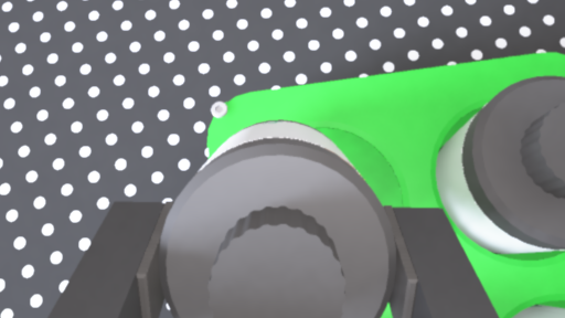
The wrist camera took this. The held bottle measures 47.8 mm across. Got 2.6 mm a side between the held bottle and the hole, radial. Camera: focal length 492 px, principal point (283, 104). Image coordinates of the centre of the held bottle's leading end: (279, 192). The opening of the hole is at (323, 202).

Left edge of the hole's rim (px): (245, 203)
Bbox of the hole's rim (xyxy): [245, 126, 403, 286]
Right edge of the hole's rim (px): (403, 202)
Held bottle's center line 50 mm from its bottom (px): (278, 244)
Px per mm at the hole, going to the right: 3.0
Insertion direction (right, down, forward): [0.06, 0.31, 0.95]
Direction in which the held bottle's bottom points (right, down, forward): [0.00, -0.05, 1.00]
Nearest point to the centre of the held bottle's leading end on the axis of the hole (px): (323, 199)
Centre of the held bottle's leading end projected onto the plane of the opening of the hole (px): (280, 196)

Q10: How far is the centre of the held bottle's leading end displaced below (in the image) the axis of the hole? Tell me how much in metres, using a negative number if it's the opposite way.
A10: -0.002

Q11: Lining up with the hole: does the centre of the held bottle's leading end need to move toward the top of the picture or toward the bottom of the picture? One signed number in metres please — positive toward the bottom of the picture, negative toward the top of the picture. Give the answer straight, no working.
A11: 0.002

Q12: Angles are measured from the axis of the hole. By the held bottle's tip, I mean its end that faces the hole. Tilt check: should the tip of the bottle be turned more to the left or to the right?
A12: right

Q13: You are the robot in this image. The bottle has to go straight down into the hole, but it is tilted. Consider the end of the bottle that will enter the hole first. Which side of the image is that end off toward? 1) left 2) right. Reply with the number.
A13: 1

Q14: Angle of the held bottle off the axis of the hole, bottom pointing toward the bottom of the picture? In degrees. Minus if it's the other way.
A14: -21
